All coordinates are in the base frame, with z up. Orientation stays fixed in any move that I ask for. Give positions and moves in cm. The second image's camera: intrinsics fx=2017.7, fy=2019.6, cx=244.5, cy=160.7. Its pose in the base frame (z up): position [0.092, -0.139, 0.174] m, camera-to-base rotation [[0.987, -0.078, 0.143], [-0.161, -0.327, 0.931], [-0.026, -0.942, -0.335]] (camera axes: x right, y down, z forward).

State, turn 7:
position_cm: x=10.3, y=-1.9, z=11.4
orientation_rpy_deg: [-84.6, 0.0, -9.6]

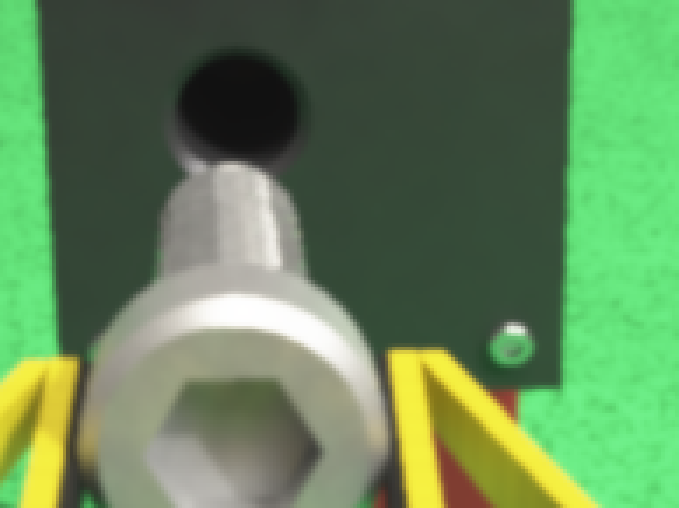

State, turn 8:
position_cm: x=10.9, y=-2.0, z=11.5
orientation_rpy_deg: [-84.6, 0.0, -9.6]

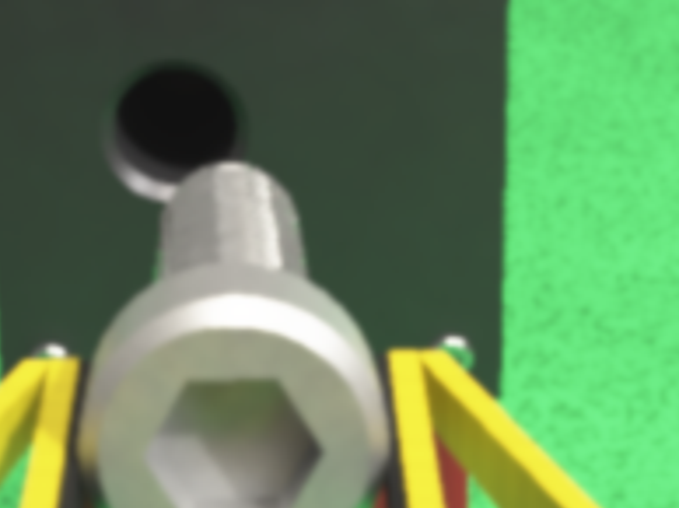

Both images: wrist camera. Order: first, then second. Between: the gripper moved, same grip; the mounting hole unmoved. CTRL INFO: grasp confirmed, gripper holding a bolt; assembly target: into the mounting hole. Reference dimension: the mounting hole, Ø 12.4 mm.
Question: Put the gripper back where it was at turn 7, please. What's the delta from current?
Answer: x=-0.6, y=0.1, z=-0.1
